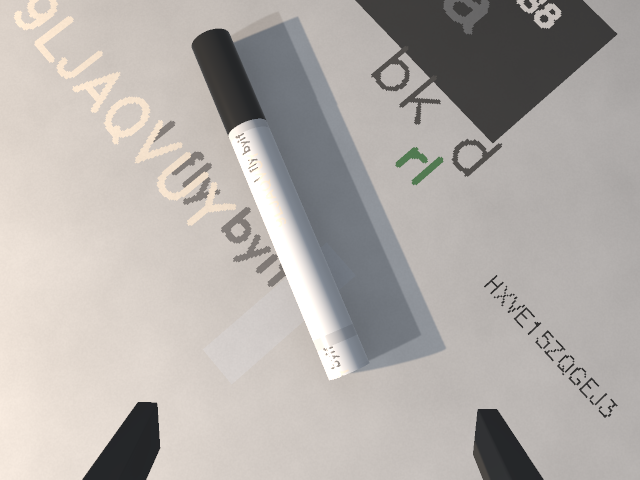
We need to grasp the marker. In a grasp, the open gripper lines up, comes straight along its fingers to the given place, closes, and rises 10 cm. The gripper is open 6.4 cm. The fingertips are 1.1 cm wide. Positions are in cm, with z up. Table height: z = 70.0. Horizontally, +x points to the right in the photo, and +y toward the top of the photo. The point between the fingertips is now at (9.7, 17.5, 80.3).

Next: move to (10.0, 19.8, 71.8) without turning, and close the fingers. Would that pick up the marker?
No.
